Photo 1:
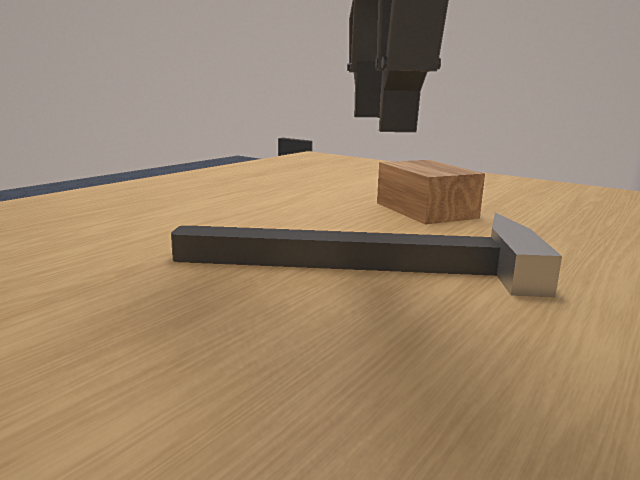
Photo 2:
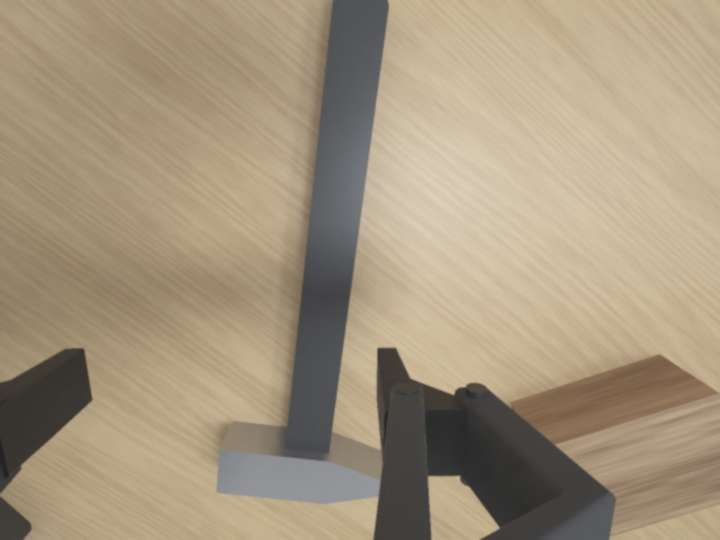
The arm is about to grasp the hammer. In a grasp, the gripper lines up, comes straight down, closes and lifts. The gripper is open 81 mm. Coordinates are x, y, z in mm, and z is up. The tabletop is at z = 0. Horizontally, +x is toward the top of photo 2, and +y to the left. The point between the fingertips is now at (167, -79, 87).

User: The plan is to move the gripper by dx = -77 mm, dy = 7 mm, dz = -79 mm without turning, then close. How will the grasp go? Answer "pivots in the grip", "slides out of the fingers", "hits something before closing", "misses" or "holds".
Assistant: hits something before closing
